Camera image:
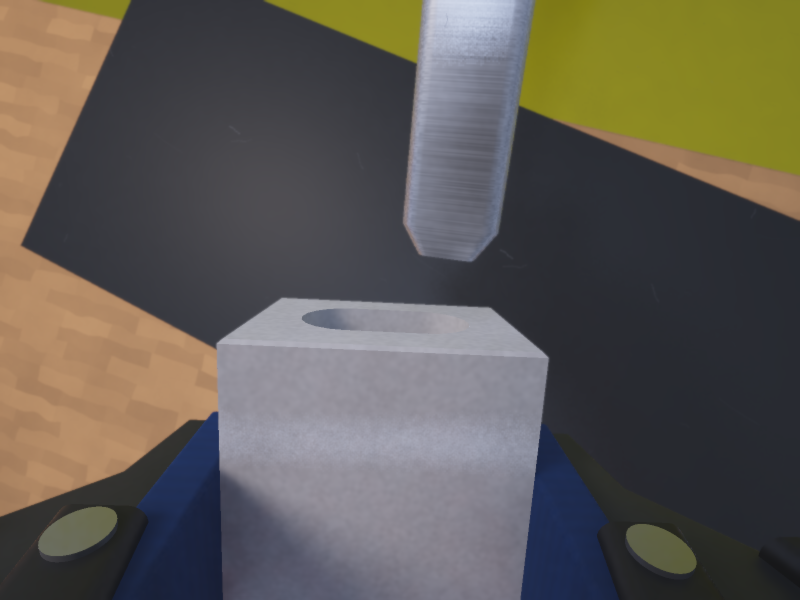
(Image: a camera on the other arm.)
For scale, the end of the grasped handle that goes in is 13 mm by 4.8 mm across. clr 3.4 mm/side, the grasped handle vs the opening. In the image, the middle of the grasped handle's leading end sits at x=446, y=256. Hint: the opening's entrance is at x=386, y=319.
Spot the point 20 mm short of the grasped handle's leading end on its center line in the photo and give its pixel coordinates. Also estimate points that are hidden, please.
x=465, y=98
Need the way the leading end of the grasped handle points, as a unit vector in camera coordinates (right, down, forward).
[-0.09, 0.95, 0.31]
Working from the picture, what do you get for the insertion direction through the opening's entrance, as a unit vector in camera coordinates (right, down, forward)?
[-0.05, 0.98, 0.18]
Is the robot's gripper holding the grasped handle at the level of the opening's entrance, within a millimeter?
No
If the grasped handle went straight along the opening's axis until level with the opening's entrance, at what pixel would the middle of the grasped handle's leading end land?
x=442, y=307
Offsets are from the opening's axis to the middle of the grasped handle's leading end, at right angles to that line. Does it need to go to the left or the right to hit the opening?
left
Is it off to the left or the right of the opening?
right
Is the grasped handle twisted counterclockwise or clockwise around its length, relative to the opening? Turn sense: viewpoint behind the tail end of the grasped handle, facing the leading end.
Clockwise
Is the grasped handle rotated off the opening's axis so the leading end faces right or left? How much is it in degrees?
Left, 2°
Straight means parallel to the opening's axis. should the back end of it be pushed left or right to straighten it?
left
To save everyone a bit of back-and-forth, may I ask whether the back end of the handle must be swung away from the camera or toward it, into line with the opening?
Away
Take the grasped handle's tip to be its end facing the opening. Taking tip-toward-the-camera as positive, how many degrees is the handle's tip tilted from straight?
-8 degrees
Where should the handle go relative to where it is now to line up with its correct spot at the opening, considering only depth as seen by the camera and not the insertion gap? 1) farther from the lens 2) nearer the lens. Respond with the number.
2
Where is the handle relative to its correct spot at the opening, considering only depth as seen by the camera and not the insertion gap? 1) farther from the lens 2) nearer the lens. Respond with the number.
1
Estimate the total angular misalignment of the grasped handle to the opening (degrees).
8°
